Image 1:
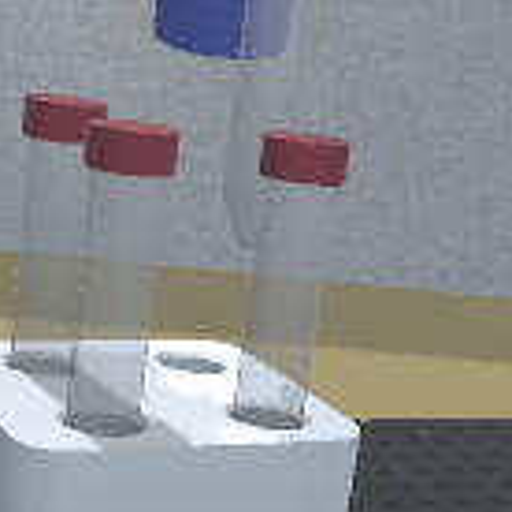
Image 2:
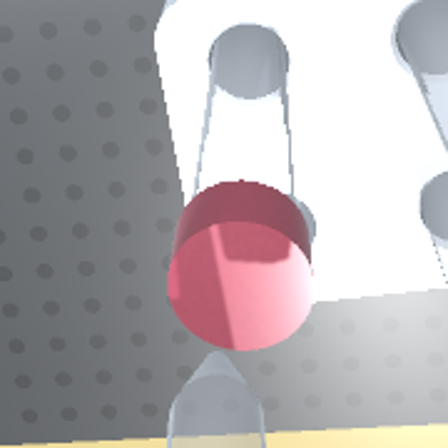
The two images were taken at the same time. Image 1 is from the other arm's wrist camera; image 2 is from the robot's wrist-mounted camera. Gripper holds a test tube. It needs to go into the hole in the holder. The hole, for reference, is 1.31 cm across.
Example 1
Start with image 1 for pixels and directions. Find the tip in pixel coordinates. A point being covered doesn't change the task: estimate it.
x=246, y=247
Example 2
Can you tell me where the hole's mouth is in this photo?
x=193, y=361
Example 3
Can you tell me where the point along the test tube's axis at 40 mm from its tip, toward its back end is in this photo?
x=276, y=34
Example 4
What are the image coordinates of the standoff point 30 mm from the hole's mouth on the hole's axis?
x=213, y=204
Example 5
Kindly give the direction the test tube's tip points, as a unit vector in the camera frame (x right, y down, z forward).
[-0.10, 0.88, 0.46]
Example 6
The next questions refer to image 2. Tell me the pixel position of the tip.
x=216, y=361
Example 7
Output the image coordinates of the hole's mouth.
x=277, y=232
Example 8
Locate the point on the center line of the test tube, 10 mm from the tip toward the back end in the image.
x=216, y=417
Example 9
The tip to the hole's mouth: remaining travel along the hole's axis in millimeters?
21.7 mm
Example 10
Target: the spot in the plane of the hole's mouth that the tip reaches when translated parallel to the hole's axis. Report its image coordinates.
x=224, y=250
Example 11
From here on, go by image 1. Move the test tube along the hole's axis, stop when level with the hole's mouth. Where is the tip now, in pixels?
x=231, y=357
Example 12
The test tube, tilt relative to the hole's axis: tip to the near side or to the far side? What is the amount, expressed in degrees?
Far side, 10°
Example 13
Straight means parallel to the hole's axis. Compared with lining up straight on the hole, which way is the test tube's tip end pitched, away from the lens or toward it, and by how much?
Away from the lens, 10°
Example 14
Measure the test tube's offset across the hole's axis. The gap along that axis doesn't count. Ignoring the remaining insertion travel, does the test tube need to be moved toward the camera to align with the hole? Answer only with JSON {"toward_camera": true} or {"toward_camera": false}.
{"toward_camera": true}
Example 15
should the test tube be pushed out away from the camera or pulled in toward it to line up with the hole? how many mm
pulled in toward the camera, 6.4 mm
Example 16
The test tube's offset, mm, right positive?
7.2 mm
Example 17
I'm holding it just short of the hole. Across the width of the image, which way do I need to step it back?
To the left.
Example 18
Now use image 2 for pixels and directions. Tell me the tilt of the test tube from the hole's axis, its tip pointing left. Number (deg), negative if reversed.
3
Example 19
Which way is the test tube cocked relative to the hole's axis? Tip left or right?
Left
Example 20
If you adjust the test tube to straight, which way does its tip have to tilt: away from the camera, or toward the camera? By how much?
Toward the camera, 10 degrees
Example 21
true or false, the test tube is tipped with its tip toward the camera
false
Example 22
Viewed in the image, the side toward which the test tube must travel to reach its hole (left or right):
Right
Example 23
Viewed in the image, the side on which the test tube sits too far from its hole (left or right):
Left
